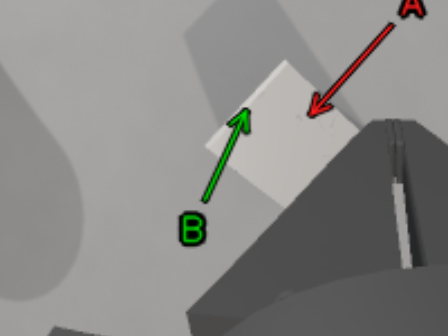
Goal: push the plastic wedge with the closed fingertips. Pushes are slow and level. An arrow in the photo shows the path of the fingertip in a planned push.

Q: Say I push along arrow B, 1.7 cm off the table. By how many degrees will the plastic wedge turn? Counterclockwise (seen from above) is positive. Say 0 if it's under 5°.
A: -34
